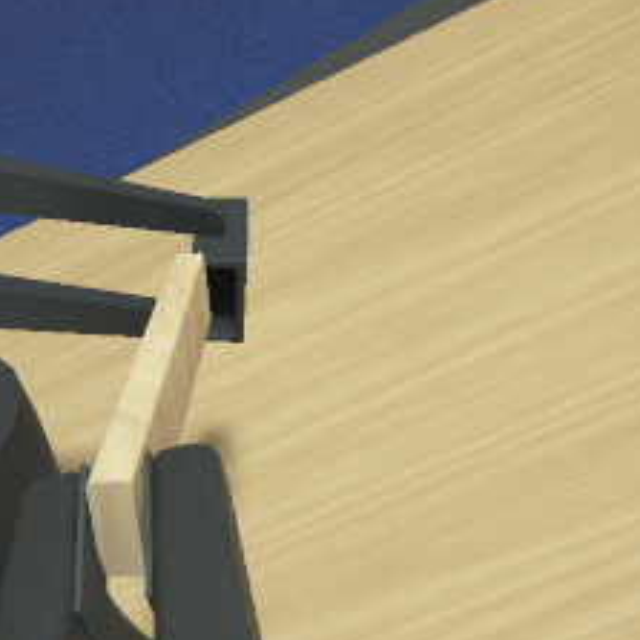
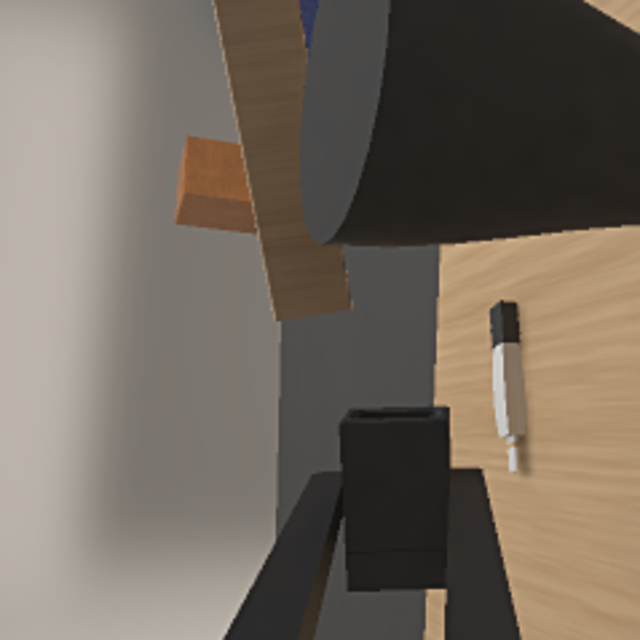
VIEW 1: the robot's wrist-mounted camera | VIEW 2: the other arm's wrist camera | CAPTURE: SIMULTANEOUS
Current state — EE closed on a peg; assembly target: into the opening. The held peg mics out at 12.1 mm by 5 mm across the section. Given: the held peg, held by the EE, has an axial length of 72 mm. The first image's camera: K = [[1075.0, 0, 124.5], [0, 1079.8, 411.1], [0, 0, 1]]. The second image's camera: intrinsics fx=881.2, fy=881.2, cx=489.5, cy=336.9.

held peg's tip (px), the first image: [192, 288]
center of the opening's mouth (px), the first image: [217, 302]
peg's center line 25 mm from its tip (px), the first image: [173, 350]
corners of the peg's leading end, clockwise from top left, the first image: [173, 255], [203, 252], [211, 321], [182, 323]
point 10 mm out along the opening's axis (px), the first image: [215, 329]
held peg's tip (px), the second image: [314, 313]
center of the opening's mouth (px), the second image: [396, 413]
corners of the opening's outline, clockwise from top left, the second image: [356, 410], [438, 407], [436, 416], [351, 418]
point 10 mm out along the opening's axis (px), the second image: [393, 352]
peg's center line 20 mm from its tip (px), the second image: [290, 185]
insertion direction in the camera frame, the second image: [0.03, 0.99, 0.13]
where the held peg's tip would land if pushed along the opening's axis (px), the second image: [319, 420]
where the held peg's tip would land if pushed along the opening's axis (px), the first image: [197, 243]
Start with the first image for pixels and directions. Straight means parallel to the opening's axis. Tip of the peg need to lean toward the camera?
Yes
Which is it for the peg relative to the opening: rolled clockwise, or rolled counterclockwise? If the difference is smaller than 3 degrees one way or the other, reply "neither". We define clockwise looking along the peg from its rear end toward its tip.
counterclockwise
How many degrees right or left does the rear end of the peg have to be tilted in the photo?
4° right.
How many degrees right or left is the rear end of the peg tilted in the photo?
4° left.
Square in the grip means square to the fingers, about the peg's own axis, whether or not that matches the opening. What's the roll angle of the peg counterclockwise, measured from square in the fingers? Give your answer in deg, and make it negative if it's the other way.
-9
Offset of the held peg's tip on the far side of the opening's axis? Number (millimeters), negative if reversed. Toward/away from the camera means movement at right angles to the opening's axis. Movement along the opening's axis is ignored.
-11.6
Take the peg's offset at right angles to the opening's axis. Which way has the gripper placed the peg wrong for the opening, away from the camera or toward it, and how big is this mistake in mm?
Toward the camera, 11.6 mm.
